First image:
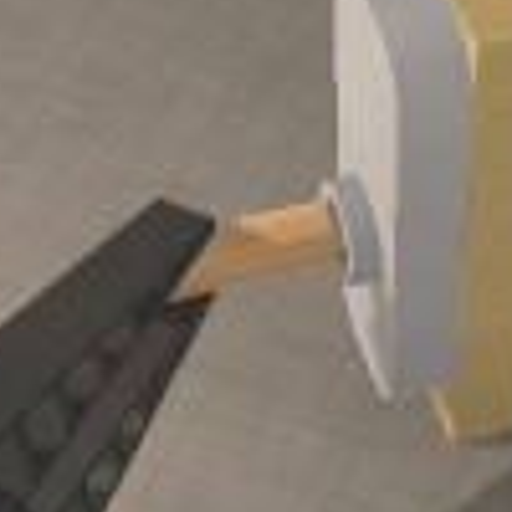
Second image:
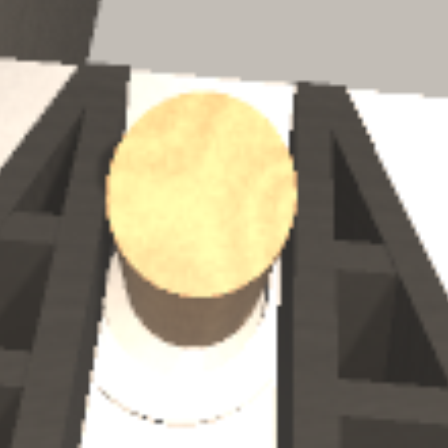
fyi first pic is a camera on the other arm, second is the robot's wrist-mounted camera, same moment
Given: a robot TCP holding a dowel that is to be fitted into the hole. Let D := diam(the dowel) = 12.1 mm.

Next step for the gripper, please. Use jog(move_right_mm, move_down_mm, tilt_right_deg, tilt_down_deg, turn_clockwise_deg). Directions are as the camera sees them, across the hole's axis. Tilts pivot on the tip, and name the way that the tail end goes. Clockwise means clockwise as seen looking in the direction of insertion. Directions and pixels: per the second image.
jog(-0.8, 0.7, 0, 0, 0)
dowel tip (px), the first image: [327, 230]
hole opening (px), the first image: [336, 234]
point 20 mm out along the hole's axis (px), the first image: [237, 257]
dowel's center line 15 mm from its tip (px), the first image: [252, 248]
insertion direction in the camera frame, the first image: [0.94, -0.24, 0.24]
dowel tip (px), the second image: [194, 268]
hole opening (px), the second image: [185, 279]
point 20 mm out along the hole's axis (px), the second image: [187, 249]
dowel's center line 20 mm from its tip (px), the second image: [197, 236]
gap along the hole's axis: 2 mm
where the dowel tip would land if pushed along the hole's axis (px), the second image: [194, 270]
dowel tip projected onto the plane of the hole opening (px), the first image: [335, 229]

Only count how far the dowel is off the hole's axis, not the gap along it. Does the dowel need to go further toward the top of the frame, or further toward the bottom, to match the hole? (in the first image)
Further toward the bottom

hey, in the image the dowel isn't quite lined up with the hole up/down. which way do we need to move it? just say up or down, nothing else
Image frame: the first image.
down
